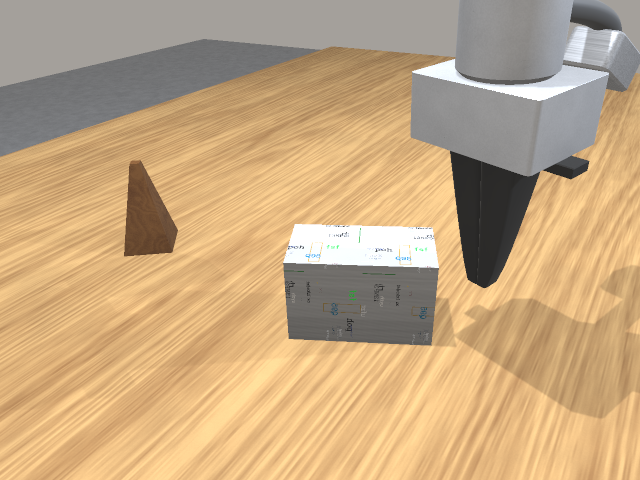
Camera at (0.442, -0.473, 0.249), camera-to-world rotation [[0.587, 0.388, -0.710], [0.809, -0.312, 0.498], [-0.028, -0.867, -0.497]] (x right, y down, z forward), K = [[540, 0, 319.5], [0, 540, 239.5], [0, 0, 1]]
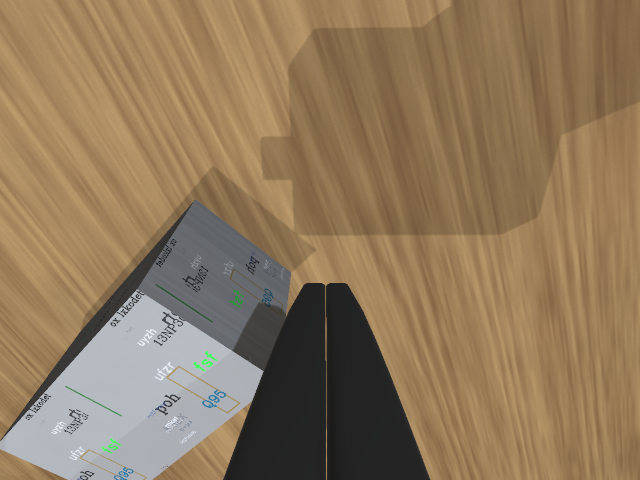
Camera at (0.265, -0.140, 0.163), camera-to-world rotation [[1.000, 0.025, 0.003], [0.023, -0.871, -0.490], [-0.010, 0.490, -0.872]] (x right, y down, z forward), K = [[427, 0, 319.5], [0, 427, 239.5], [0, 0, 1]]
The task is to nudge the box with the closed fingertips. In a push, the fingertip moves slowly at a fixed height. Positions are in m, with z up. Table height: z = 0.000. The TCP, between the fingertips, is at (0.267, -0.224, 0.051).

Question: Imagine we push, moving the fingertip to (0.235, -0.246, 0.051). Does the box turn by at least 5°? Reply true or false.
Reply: false
